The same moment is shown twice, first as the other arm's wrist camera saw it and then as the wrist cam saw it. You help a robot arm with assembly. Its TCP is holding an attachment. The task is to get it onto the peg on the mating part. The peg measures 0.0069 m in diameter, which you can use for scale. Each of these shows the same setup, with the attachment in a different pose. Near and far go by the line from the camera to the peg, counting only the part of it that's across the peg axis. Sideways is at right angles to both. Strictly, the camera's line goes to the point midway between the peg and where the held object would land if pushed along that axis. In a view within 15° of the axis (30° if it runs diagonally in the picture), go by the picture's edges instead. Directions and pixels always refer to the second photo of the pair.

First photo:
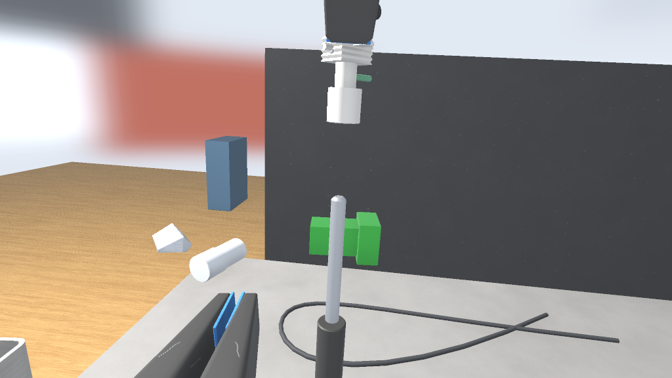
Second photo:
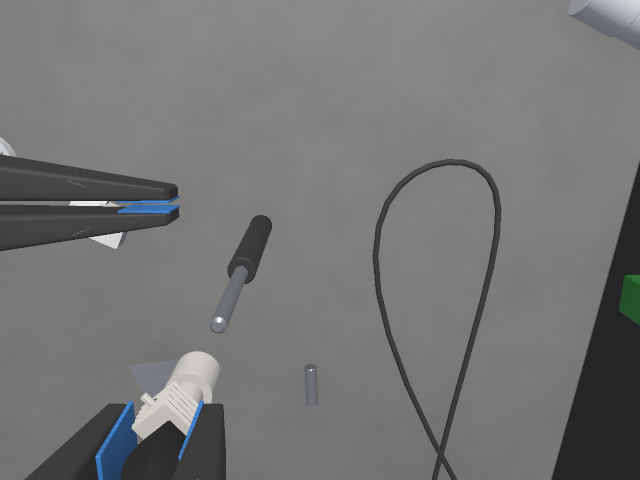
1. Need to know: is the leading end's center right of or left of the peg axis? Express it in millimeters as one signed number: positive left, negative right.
0
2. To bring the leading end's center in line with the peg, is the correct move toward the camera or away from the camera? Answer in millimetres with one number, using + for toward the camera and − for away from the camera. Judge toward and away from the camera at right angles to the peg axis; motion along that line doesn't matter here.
0
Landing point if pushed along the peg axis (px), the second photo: (217, 327)
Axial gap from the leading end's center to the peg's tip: 33 mm

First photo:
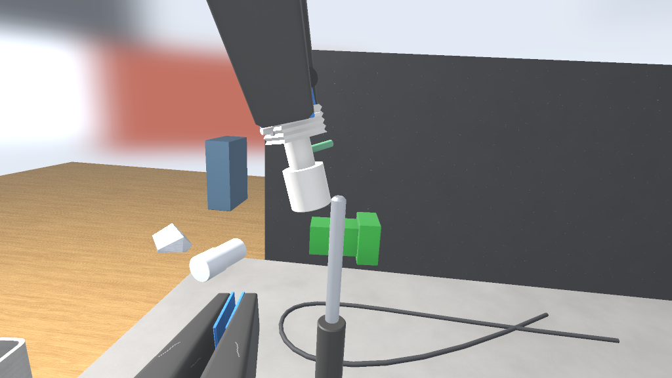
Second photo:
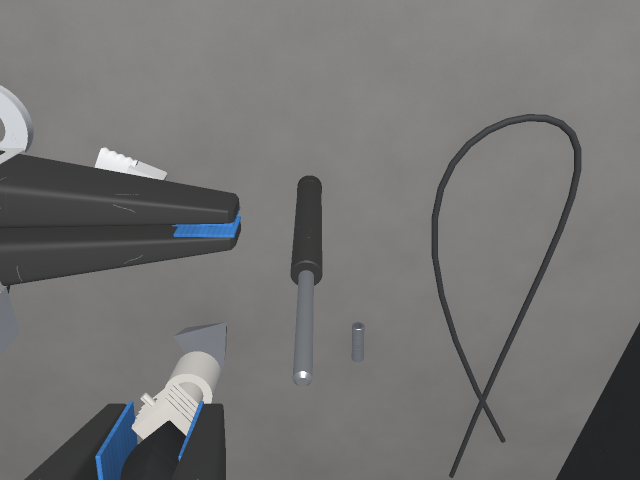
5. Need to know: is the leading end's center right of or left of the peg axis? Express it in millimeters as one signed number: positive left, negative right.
34
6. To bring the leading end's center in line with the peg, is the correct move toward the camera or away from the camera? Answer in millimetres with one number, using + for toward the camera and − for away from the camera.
-5
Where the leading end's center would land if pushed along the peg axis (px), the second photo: (201, 358)
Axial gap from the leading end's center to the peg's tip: 6 mm

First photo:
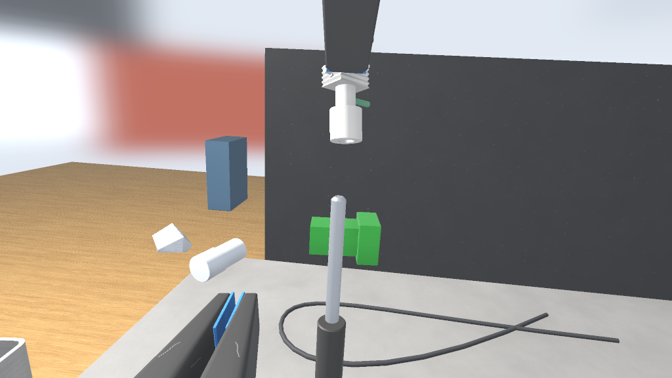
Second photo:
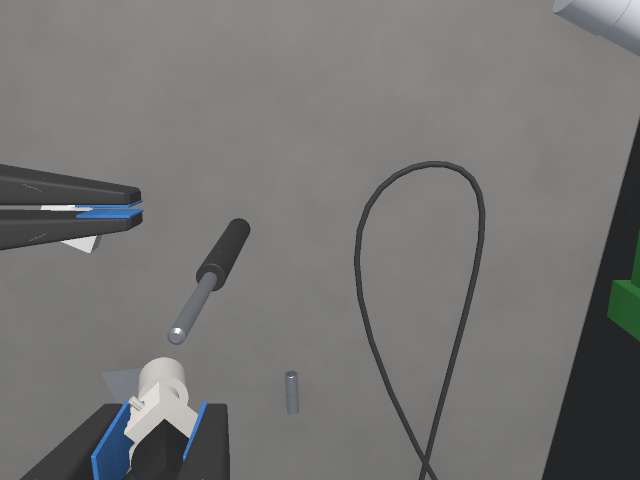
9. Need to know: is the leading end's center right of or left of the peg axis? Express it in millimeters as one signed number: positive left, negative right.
-3
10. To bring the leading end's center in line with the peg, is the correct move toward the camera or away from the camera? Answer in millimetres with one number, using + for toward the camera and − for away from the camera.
0
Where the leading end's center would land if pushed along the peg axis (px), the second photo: (182, 342)
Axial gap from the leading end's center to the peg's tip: 25 mm

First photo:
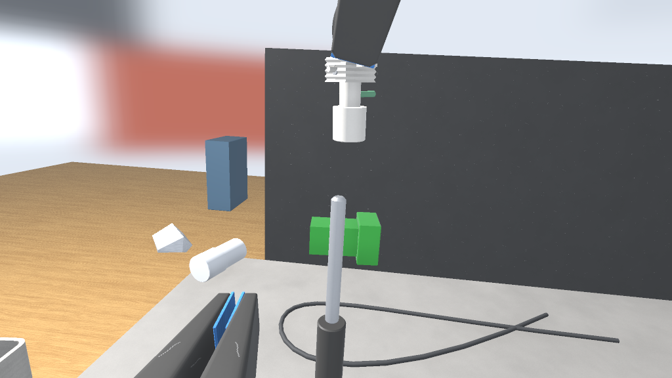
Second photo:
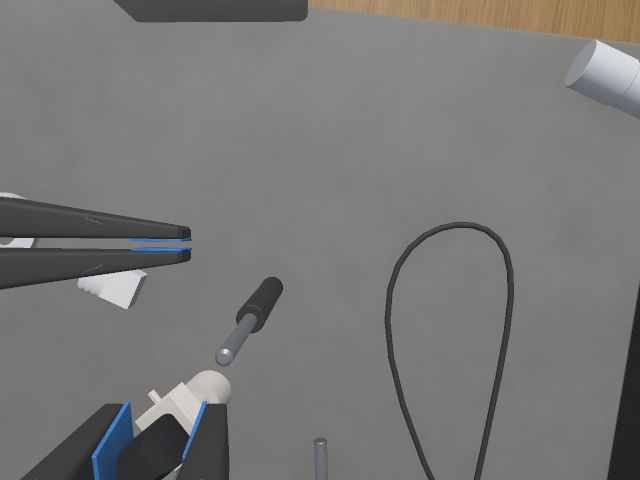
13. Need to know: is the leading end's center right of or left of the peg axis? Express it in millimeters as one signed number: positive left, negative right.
-1
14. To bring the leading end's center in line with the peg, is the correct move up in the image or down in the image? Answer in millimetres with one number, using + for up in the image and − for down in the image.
3
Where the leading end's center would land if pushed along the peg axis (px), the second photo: (226, 366)
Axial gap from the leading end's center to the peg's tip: 26 mm

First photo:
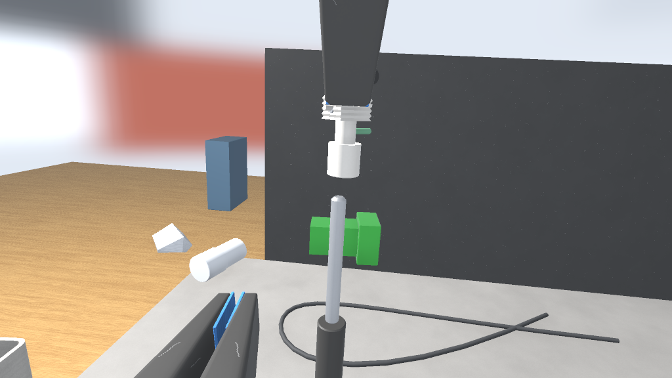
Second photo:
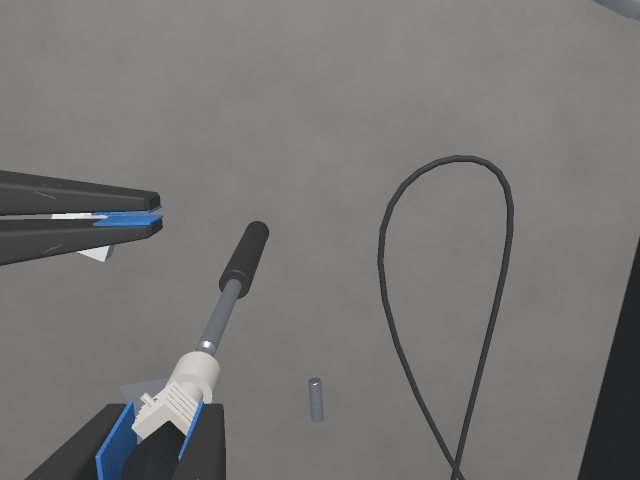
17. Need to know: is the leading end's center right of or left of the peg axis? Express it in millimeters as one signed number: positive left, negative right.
-1
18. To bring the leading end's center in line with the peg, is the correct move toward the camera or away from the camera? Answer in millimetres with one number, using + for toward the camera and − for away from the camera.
1
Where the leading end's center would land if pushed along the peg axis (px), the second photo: (205, 355)
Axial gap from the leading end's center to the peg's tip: 10 mm

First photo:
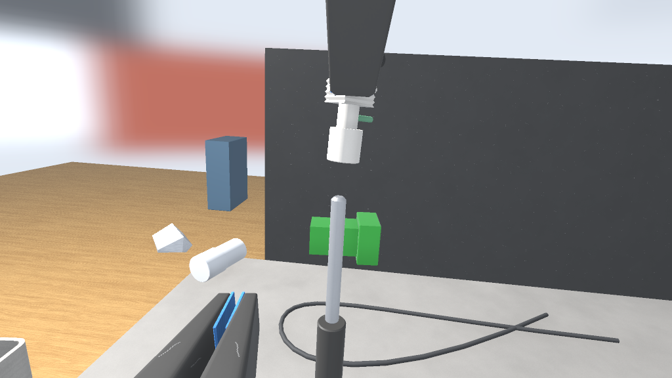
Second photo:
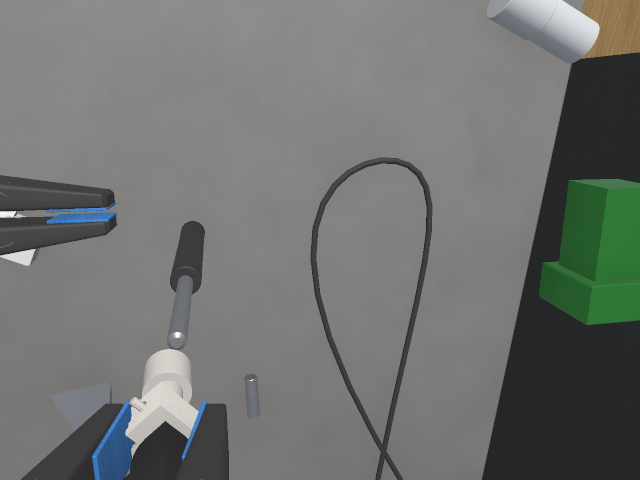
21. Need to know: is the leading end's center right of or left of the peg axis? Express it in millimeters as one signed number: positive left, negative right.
1
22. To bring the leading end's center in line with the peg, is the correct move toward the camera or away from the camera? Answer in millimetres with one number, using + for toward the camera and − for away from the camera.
1
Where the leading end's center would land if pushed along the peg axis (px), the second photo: (171, 345)
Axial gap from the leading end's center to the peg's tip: 17 mm
